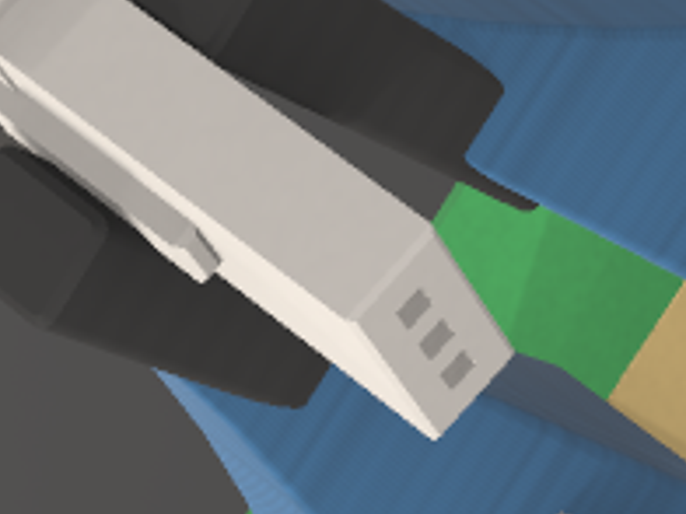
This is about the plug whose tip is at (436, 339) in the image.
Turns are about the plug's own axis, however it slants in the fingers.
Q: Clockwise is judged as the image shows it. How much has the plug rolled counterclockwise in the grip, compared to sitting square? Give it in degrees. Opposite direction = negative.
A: -18

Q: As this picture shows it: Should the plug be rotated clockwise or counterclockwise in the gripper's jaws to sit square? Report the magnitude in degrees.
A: counterclockwise, 18 degrees
